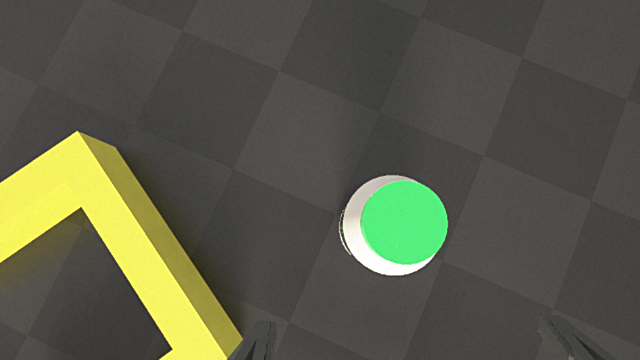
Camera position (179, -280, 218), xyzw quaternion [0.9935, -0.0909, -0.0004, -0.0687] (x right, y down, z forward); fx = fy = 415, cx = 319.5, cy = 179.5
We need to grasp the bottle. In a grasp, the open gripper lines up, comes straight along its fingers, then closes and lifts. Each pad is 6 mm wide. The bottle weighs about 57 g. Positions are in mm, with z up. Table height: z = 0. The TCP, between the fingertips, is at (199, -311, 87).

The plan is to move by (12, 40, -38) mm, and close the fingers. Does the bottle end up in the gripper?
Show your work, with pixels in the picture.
Open fingertips: (299, 201) and (494, 197)
Their height above the table: 49 mm
Way in: clear.
The fingers overlap it by 36 mm from their tips.
Width at the pads: 37 mm
Once gripped, the pads press on it about 10° from head-on.
Weight: about 57 g
Center of mass: (386, 225)
The pads can hold that.
Answer: Yes

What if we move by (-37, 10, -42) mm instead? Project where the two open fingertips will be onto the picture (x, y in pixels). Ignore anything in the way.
(194, 297) and (388, 293)

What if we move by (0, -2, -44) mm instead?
(290, 308) and (484, 305)

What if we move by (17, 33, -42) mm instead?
(315, 216) and (506, 212)

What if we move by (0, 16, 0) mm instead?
(267, 273) and (525, 267)

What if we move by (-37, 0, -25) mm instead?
(184, 331) and (402, 327)
